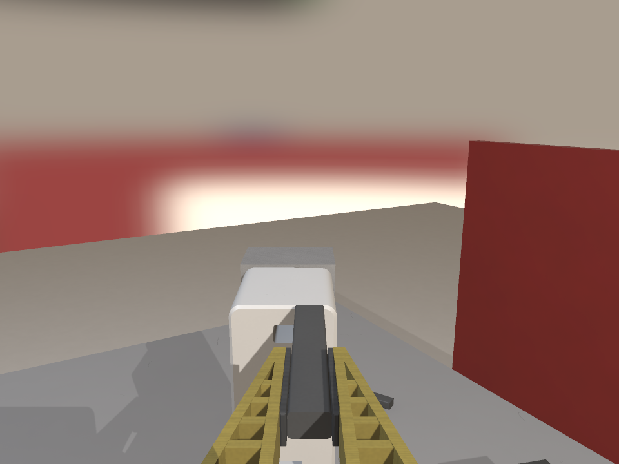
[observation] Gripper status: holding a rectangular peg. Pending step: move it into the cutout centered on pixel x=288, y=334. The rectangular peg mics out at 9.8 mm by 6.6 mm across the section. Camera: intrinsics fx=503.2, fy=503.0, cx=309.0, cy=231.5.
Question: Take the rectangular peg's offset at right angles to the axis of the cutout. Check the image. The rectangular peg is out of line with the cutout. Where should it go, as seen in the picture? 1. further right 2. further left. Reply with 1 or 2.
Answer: 2
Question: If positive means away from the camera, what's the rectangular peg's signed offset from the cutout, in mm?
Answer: -8.7 mm
